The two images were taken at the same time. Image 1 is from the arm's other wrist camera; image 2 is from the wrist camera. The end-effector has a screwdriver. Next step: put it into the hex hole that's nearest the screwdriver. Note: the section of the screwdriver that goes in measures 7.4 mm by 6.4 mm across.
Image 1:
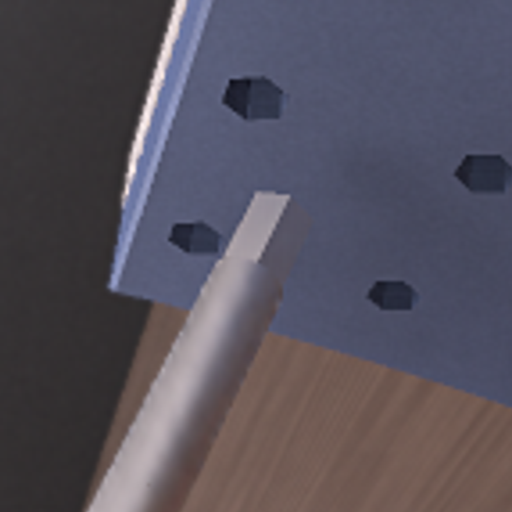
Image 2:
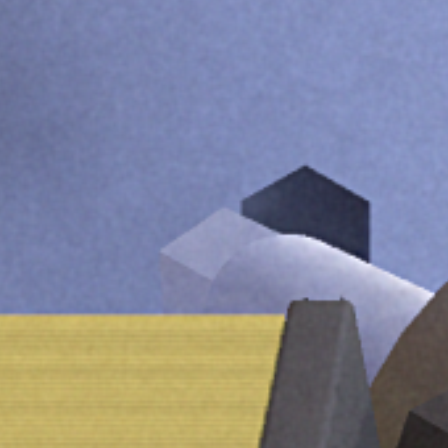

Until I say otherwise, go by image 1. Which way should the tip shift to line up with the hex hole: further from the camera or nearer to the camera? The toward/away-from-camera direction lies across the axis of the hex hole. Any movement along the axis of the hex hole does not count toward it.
nearer

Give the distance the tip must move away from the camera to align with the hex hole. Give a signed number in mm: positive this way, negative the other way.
-1.1

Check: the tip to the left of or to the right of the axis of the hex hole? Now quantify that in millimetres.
right, 4.0 mm

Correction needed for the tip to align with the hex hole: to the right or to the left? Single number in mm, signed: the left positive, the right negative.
4.0

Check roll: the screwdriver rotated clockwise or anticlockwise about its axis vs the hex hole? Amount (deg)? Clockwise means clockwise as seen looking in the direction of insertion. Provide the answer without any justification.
anticlockwise, 2°

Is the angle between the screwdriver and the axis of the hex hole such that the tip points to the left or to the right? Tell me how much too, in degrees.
right, 15°

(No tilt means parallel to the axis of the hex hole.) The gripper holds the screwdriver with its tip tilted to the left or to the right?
The tip is tilted to the right.
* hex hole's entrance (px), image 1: [255, 98]
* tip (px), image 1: [282, 213]
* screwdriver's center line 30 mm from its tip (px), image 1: [168, 443]
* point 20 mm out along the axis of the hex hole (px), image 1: [239, 240]
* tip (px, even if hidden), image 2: [225, 282]
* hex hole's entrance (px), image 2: [306, 237]
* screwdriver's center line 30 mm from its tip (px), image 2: [431, 396]
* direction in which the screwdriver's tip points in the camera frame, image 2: [-0.46, -0.21, 0.86]
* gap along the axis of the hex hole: 14.8 mm
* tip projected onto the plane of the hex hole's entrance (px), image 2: [226, 233]
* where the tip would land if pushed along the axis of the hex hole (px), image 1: [291, 110]
